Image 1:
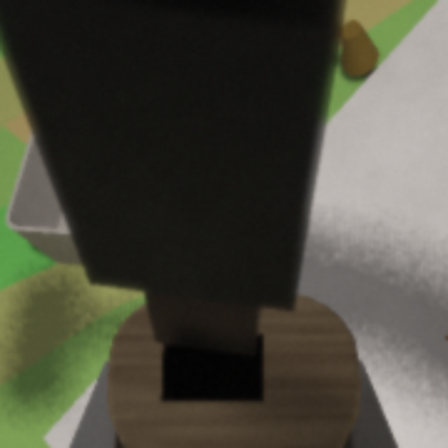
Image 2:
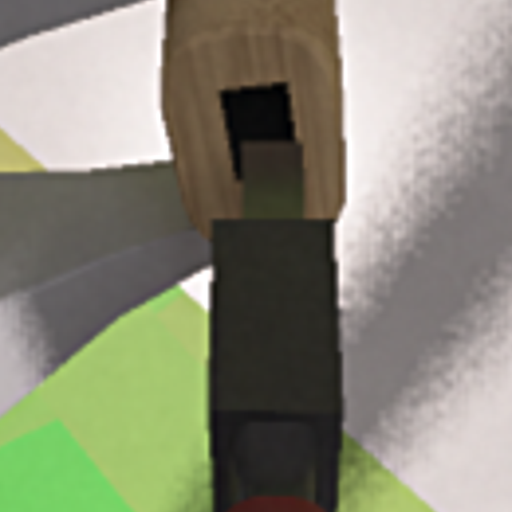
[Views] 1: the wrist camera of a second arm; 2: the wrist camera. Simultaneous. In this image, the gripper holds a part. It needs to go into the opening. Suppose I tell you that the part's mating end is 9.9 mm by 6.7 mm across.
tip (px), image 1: (210, 320)
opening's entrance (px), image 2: (261, 133)
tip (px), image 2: (273, 182)
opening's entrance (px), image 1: (212, 367)
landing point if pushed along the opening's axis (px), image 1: (212, 355)
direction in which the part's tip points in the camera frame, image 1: [0.00, 0.30, 0.95]
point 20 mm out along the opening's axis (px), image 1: (206, 280)
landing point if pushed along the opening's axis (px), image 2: (273, 131)
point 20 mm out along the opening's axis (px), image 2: (259, 248)
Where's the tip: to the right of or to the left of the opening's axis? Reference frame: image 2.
right
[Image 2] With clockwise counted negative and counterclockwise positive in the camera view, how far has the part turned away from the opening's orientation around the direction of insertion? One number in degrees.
-8°
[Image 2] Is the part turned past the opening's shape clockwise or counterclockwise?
clockwise
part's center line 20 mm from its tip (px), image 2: (274, 304)
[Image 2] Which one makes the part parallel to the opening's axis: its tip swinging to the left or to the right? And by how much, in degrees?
0°
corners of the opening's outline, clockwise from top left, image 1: (162, 333), (263, 333), (264, 401), (160, 401)
